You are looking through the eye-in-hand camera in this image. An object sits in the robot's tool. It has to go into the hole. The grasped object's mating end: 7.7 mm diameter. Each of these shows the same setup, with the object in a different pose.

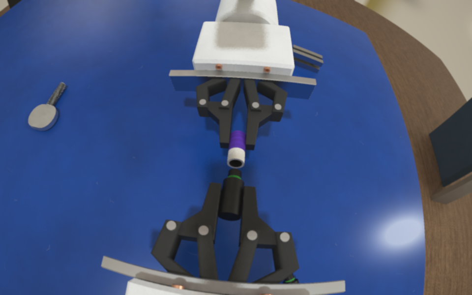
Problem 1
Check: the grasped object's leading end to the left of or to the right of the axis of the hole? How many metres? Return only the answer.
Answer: right, 0.0002 m
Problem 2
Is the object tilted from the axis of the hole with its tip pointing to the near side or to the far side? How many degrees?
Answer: far side, 1 deg
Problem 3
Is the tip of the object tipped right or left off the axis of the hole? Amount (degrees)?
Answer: right, 2 deg
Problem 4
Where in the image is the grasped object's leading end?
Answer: [235, 172]
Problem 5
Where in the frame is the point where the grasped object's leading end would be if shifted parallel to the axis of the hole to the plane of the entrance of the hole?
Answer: [236, 160]

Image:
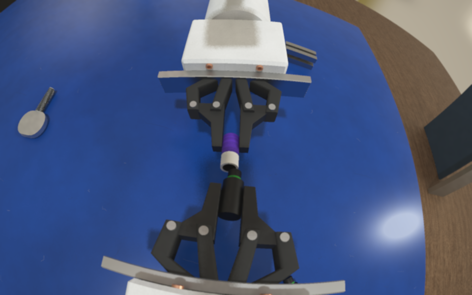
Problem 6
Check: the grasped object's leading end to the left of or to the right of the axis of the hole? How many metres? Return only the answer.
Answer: right, 0.0034 m
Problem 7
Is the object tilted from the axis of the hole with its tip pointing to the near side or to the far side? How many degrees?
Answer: far side, 2 deg
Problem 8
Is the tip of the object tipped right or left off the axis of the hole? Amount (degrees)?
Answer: right, 4 deg
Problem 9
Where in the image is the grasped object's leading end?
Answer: [235, 172]
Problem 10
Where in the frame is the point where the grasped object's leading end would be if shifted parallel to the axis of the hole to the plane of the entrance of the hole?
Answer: [235, 168]

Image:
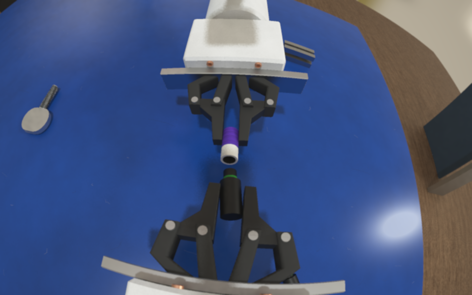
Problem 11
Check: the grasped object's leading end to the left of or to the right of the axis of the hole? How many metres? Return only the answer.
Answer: right, 0.0009 m
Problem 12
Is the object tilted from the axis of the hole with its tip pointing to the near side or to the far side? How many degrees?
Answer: 0 deg
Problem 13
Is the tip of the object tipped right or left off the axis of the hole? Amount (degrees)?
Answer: left, 5 deg
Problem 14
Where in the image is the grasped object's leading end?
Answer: [229, 171]
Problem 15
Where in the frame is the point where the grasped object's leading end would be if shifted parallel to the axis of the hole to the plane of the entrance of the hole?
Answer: [230, 157]

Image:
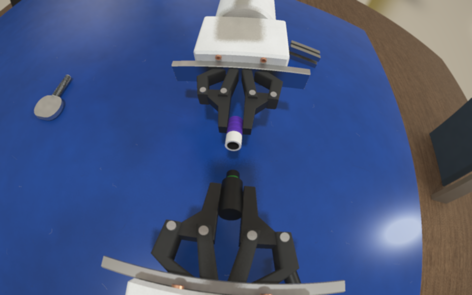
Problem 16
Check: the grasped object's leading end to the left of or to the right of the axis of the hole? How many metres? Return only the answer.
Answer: right, 0.0018 m
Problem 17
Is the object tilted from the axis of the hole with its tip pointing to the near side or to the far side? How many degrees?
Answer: far side, 10 deg
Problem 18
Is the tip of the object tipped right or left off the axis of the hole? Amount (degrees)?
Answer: left, 1 deg
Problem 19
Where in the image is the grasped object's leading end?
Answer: [233, 173]
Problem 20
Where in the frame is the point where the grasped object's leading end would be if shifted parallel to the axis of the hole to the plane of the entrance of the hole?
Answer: [236, 144]

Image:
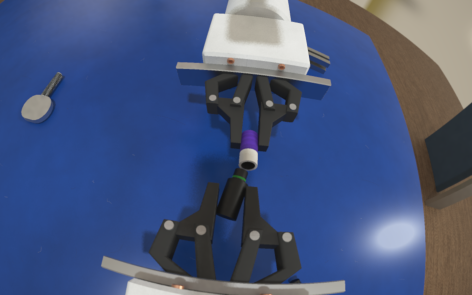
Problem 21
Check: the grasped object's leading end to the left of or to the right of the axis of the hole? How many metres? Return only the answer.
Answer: left, 0.0033 m
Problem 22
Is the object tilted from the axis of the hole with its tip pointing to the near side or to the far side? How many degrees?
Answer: near side, 11 deg
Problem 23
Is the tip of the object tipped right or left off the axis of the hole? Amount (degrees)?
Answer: right, 14 deg
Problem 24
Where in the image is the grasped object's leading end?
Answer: [241, 171]
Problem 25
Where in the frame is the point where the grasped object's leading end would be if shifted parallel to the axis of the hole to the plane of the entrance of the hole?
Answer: [242, 166]

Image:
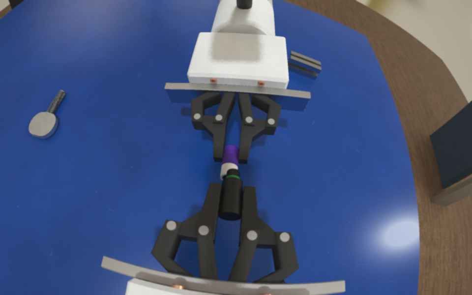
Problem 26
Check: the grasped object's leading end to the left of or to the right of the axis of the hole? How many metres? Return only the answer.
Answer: right, 0.0026 m
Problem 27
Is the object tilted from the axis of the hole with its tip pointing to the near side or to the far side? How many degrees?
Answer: far side, 2 deg
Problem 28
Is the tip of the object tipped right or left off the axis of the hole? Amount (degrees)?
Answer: left, 1 deg
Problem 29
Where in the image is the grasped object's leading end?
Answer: [233, 172]
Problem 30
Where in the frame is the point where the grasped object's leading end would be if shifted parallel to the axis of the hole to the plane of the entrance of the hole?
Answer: [233, 168]

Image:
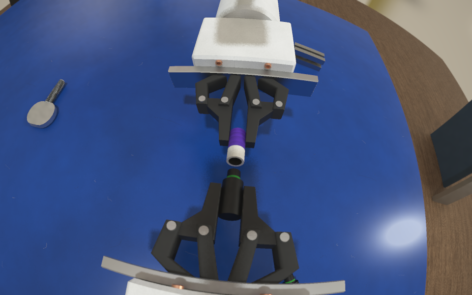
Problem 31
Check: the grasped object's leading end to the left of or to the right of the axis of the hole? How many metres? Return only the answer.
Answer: 0.0000 m
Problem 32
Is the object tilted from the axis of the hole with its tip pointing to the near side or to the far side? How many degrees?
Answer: 0 deg
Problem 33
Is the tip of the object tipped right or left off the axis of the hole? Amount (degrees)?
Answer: 0 deg
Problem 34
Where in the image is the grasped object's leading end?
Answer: [234, 171]
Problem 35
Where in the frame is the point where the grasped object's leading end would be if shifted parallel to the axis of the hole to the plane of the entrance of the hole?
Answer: [235, 161]

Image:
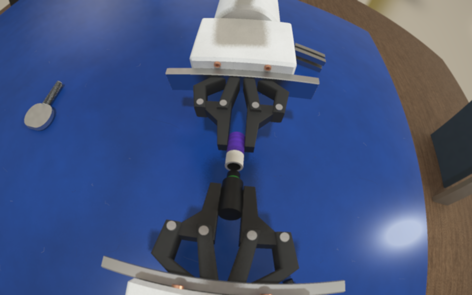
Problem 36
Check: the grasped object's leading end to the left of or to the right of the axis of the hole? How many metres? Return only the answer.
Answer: right, 0.0003 m
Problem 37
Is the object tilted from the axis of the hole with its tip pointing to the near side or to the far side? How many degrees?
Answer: far side, 11 deg
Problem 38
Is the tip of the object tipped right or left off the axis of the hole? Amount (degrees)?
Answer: 0 deg
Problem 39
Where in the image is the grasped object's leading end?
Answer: [233, 174]
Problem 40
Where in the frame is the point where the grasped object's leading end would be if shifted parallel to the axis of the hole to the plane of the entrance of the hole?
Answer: [234, 169]
